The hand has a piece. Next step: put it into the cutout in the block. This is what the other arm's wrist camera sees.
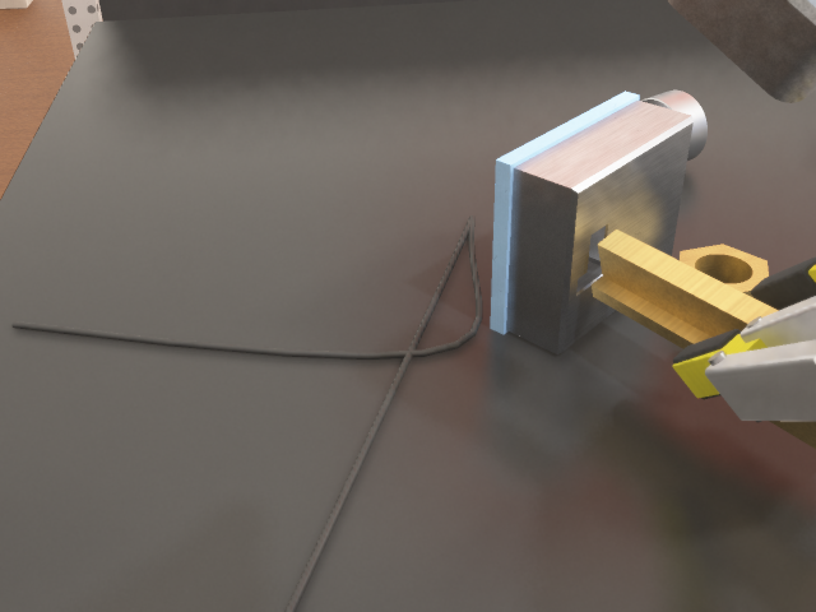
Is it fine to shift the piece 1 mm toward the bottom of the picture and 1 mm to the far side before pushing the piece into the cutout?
No. Swing the piece's rear end 5° toward the top of the picture and 9° to the far side, pivoting on its tip. Roll it 16° clockwise, as seen from its rear end. Then make that move, and guide it straight in.
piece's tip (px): [607, 257]
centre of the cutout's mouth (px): [596, 256]
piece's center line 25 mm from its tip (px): [665, 288]
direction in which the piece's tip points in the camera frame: [-0.60, -0.43, 0.67]
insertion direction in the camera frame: [-0.73, -0.37, 0.57]
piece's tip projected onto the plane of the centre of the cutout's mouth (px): [597, 253]
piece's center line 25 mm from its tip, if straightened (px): [672, 283]
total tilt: 10°
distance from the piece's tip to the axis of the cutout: 1 mm
